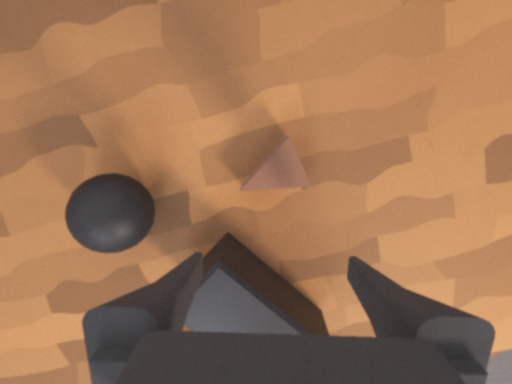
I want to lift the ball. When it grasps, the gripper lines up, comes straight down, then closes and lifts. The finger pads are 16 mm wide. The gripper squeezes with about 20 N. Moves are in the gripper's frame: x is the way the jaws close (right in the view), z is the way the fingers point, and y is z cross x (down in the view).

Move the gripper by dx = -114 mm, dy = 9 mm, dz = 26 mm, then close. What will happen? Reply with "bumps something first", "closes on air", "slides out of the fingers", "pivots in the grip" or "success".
slides out of the fingers

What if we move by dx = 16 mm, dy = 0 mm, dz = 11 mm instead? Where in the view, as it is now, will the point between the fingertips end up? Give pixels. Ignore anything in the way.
(298, 257)

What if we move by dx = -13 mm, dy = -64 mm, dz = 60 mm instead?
(256, 150)

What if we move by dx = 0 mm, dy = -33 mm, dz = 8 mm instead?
(276, 209)

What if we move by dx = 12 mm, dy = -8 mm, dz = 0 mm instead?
(294, 253)
